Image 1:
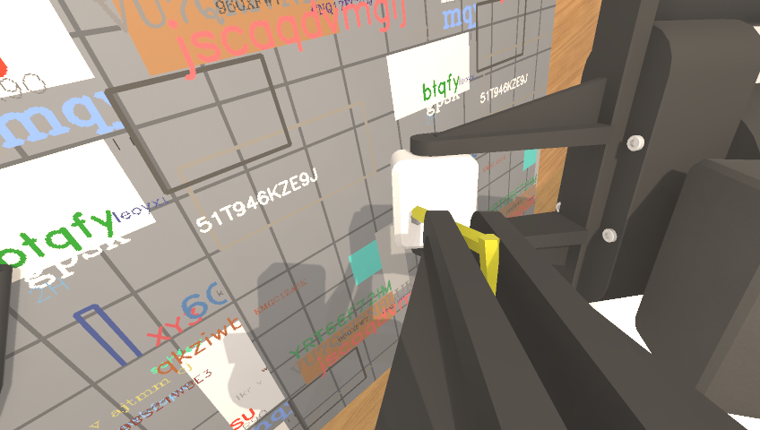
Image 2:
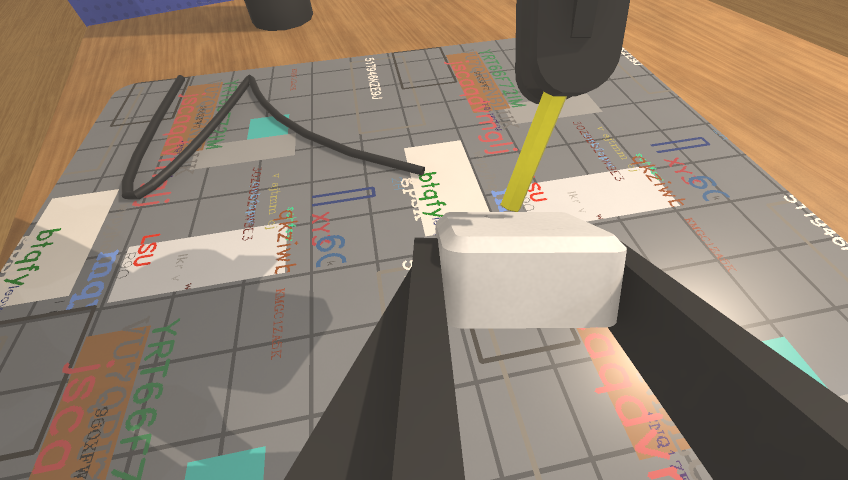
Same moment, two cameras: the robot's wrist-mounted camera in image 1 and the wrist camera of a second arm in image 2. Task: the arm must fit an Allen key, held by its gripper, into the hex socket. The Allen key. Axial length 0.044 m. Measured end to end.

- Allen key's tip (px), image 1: (417, 212)
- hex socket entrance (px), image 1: (417, 218)
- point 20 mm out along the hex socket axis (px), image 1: (425, 250)
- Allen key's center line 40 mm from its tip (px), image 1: (486, 245)
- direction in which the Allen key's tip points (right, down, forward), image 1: [-0.23, -0.15, 0.96]
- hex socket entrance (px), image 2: (495, 216)
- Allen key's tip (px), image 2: (510, 207)
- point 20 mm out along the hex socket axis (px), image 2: (500, 120)
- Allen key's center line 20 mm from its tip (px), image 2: (546, 115)
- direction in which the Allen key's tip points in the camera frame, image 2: [-0.24, 0.86, 0.46]
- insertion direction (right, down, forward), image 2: [0.00, 0.97, 0.24]
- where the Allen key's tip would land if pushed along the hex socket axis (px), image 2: (509, 216)
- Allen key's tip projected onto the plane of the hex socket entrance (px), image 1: (417, 210)

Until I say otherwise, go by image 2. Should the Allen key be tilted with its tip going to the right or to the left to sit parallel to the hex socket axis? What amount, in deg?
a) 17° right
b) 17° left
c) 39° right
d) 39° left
a

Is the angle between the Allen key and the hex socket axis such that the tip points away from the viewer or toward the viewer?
away

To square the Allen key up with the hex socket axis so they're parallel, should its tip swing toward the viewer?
yes

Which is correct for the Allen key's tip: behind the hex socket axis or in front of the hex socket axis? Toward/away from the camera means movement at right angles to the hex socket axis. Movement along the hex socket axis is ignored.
behind

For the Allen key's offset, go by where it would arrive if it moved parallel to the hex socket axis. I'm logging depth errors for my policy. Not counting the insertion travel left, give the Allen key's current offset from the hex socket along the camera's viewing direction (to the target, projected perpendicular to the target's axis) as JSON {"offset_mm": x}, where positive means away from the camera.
{"offset_mm": 1}

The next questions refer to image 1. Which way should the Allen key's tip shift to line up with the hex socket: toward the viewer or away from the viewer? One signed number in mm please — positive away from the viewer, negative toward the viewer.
3

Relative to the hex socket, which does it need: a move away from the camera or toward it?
away

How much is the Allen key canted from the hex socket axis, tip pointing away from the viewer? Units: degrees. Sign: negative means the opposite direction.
11

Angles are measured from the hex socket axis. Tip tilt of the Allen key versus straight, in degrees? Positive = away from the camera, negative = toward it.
+11°
